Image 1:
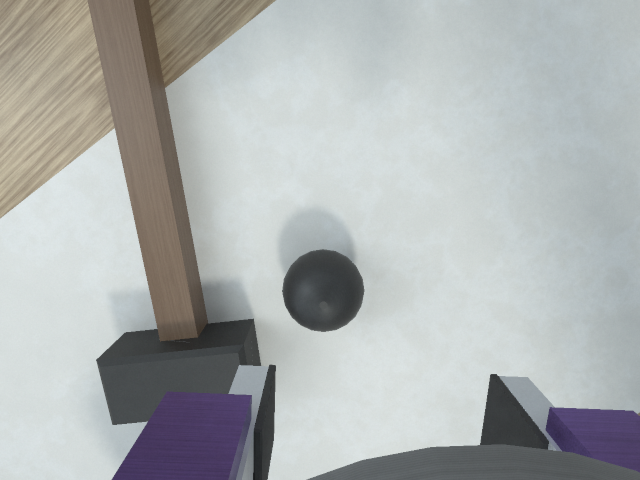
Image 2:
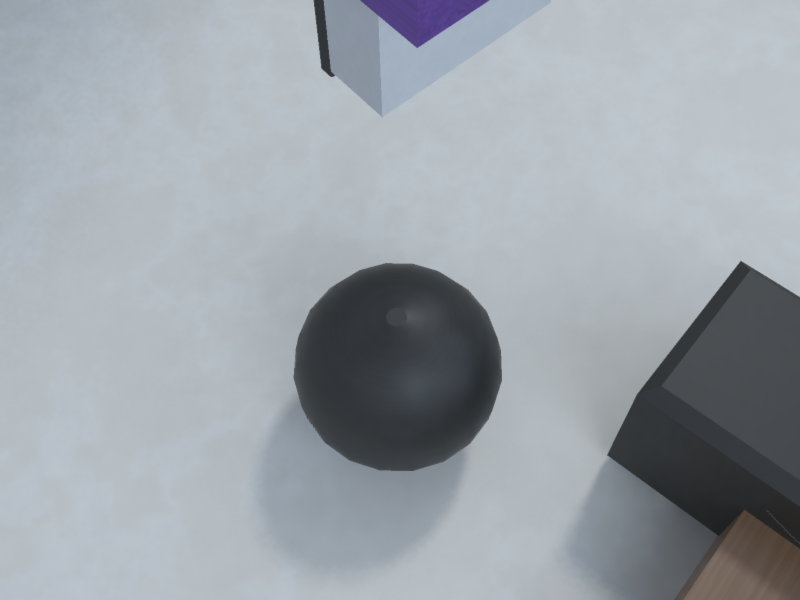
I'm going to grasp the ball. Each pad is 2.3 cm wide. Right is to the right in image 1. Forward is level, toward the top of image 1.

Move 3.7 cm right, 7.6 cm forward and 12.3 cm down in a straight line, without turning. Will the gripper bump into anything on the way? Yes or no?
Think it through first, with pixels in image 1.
Path of the gripper's tip: [379, 406] to [423, 134]
Height above the table: 14.2 cm to 1.9 cm
Nothing is in the way.
Answer: No
